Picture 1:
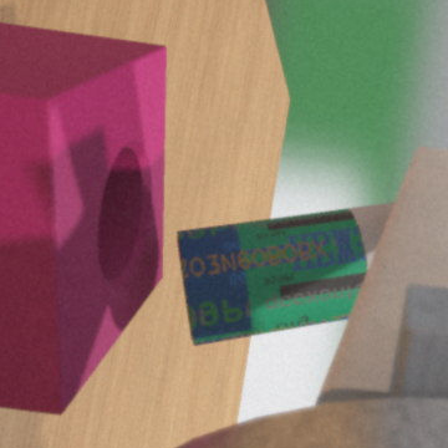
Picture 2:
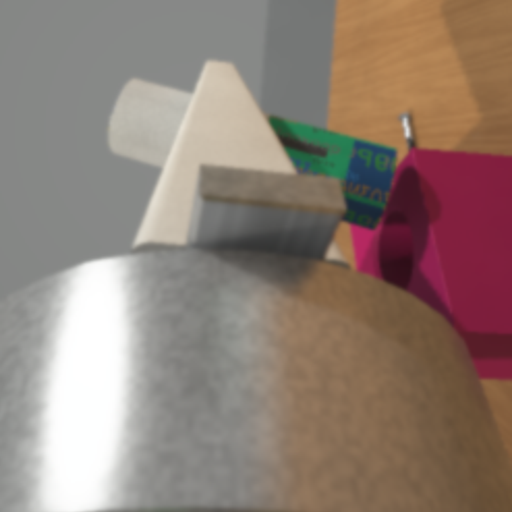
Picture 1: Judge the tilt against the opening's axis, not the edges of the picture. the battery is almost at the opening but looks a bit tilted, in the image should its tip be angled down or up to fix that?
its tip should be angled up.
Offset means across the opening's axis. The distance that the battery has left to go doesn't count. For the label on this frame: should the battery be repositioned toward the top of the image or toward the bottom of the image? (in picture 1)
Top
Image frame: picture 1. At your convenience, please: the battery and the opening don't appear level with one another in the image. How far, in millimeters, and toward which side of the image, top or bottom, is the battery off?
Toward the bottom, 11.1 mm
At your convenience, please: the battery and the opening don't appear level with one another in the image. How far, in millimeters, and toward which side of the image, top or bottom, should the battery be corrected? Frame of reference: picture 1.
Toward the top, 11.1 mm
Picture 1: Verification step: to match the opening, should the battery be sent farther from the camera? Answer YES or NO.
NO
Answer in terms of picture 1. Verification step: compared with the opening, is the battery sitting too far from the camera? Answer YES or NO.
YES
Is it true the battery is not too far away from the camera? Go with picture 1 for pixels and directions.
No
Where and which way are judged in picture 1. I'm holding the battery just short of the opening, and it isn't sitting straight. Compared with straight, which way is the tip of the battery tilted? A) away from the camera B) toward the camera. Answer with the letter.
B
